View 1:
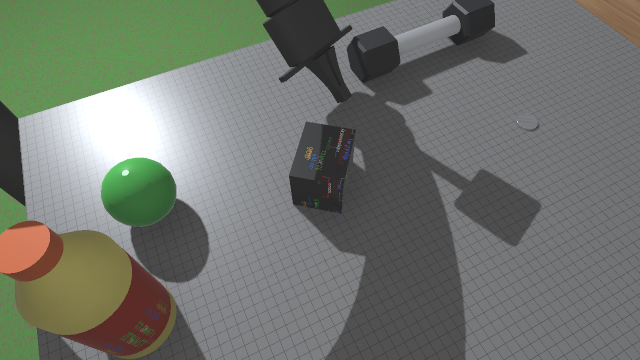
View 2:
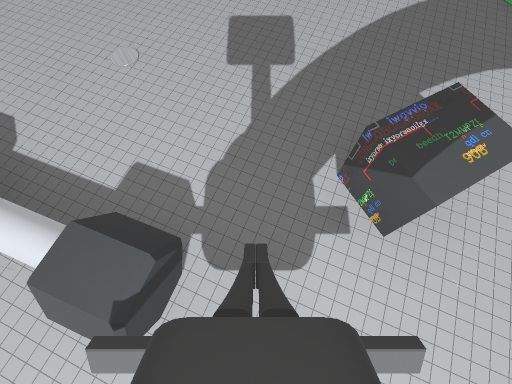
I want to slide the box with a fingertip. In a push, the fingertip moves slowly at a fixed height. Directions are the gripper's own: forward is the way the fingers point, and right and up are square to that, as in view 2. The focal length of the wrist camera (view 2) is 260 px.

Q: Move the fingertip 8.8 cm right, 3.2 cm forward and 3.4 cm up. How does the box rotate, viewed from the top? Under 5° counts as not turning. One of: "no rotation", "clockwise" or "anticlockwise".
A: no rotation

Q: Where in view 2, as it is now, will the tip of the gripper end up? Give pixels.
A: (392, 182)

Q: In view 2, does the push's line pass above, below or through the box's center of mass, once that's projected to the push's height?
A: Through it
